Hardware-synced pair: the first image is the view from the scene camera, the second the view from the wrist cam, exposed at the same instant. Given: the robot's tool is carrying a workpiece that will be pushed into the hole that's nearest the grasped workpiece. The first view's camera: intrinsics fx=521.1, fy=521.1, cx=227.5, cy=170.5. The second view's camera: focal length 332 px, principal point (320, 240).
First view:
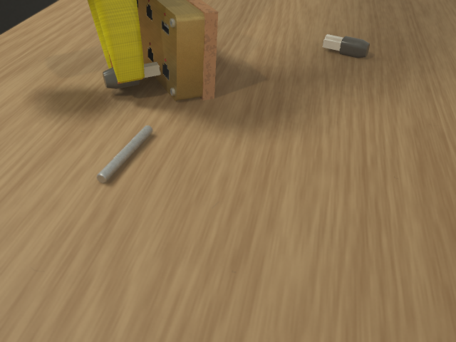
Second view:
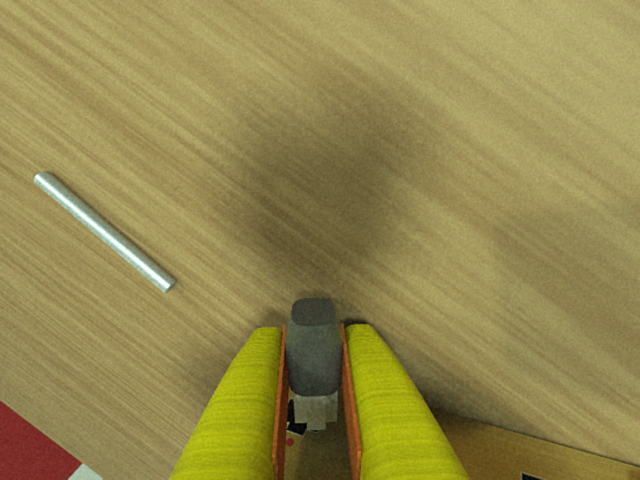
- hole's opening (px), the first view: (165, 72)
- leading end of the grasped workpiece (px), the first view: (158, 70)
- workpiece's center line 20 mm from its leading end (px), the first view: (129, 75)
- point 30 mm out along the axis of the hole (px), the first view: (122, 77)
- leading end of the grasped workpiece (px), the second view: (315, 412)
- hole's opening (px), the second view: (302, 414)
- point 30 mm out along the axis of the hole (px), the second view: (285, 343)
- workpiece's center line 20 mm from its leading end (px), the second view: (314, 361)
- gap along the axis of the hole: 3.6 mm
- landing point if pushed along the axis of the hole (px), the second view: (317, 419)
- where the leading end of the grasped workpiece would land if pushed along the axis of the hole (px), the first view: (163, 69)
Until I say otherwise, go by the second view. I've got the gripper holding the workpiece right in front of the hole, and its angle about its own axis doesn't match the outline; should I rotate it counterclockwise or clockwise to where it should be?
Rotate it 25° clockwise.
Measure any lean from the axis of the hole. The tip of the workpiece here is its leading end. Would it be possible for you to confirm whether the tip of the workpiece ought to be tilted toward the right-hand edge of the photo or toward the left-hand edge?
It ought to be tilted toward the right-hand edge.
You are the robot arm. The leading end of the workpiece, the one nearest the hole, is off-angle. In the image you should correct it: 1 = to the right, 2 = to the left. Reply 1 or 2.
1
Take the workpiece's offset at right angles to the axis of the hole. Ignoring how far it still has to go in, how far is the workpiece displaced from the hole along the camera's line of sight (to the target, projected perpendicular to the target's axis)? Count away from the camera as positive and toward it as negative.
-2.8 mm
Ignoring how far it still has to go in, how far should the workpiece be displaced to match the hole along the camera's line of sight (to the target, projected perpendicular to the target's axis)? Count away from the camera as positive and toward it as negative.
+2.8 mm
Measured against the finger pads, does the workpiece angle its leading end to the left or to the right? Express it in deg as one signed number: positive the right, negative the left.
0
